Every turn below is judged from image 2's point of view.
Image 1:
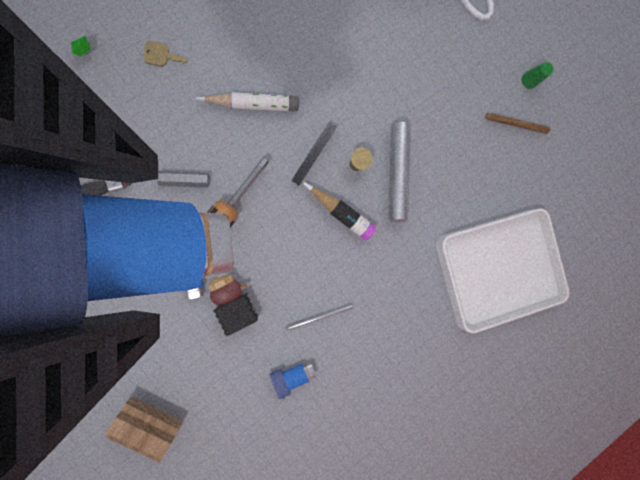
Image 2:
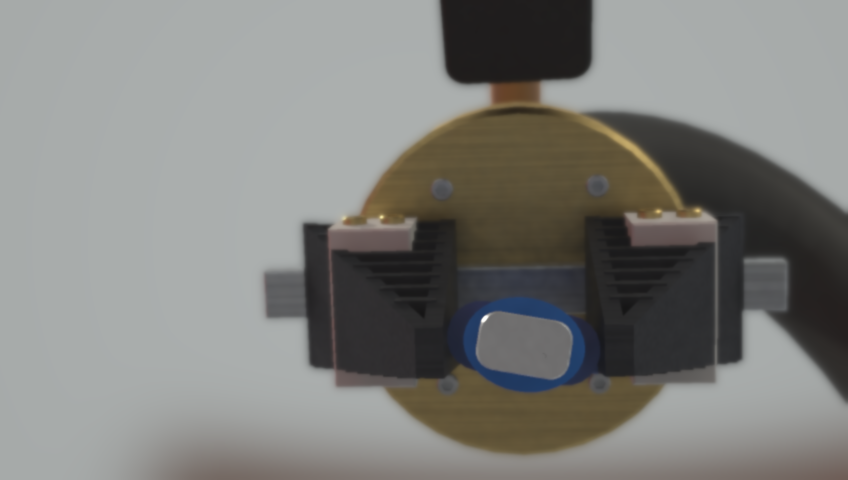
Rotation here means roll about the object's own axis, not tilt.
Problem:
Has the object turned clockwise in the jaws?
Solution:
Yes
